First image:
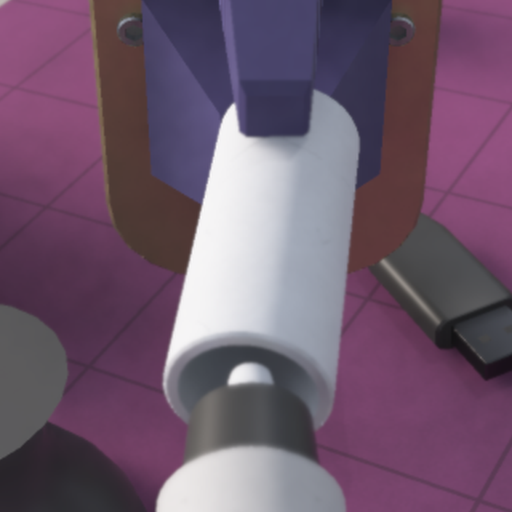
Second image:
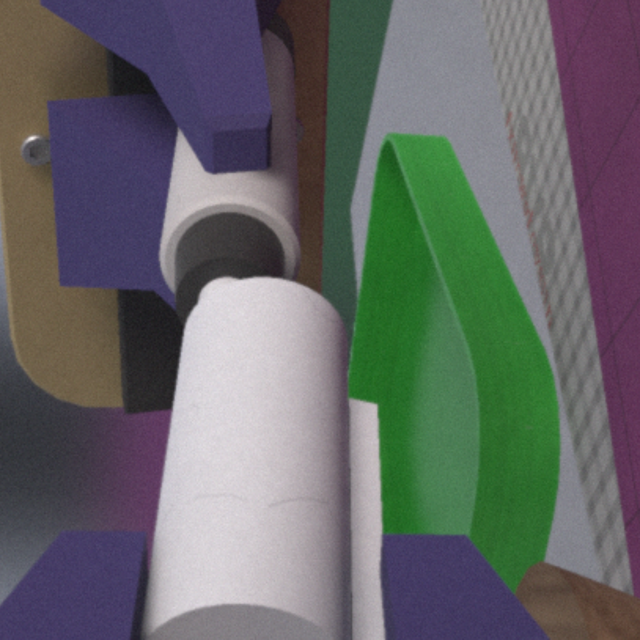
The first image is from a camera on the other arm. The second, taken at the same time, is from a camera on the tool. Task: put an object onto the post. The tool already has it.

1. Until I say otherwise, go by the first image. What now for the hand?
Tilt the object's rear end 7 deg left and 2 deg farther from the camera, pivoting on its leading end. Shift the object 4 mm closer to the camera. Then slide it straight on.
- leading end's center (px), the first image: [247, 394]
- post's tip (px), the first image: [250, 377]
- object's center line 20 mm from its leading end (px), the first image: [273, 240]
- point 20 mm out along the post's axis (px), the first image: [250, 227]
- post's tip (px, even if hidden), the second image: [225, 333]
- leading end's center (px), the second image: [265, 340]
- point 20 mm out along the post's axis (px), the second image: [217, 470]
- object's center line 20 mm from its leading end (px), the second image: [254, 504]
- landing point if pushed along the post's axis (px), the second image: [265, 331]
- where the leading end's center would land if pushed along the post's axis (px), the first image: [247, 408]
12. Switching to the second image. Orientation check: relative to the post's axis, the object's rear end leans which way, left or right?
left
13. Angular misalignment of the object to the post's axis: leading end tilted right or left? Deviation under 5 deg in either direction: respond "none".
none
